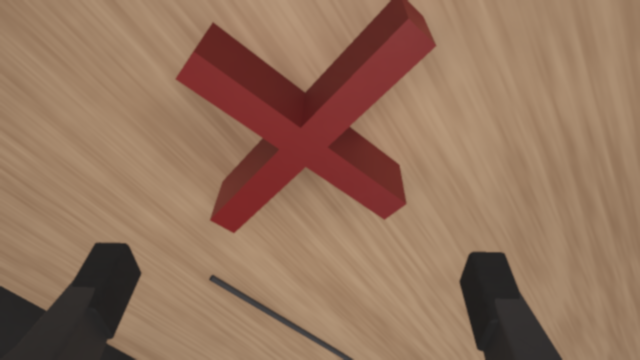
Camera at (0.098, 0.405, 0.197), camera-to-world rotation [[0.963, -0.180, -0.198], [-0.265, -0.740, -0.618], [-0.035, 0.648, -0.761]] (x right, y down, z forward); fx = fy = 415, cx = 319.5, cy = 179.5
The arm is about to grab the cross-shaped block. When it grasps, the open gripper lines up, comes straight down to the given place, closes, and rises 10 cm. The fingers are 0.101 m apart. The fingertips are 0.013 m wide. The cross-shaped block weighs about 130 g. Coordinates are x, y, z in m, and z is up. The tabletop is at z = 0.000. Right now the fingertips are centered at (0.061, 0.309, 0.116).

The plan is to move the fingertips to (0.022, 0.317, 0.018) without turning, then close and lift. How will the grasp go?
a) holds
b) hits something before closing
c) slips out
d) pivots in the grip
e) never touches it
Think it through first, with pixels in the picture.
Open fingertips: (131, 105) and (334, 108)
Their height above the table: 0.018 m
Way in: a finger hits the cross-shaped block at (354, 112).
Answer: b
